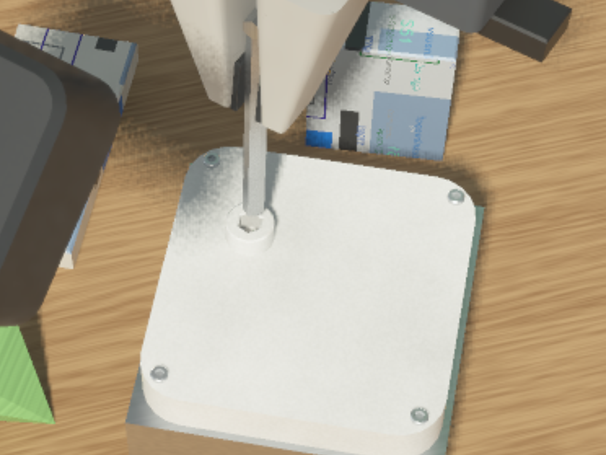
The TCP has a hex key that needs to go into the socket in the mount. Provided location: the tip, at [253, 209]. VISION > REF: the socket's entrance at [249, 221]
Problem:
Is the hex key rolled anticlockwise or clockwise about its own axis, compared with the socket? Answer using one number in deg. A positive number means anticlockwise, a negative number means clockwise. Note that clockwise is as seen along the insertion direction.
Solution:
-20
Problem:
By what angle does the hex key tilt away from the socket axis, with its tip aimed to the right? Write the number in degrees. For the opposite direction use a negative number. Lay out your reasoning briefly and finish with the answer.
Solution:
Tip at [253, 209]
50 mm back along its center line: [257, 63]
If it were straight, that would be at [252, 73]
The difference has a component of 4.5 px to the right
At about 4.71 px/mm, that's 4.5 / 4.71 = 1.0 mm
Its tail end leans asin(1.0 / 50) = 1° that way, so its tip points to the left
So: -1
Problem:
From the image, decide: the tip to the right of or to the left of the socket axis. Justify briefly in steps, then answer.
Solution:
Tip at [253, 209], socket at [249, 221]
Gap along the axis ≈ 4.9 mm
Pushed straight in, it lands at [253, 221]
Its miss has a component of 3.4 px to the right
Scale that way ≈ 4.22 px/mm
Offset = 3.4 / 4.22 = 0.8 mm
So: right
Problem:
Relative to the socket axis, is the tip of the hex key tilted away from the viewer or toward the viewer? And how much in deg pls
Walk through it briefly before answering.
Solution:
If it were straight, the hex key would be seen about 35° from end-on
It's seen about 38° from end-on
Its tail end leans 38 - 35 = 3° away from the viewer, so its tip points toward the viewer
So: toward, 3°
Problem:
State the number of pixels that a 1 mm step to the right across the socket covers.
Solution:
4.2
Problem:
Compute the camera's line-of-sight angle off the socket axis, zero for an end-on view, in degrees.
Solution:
35°
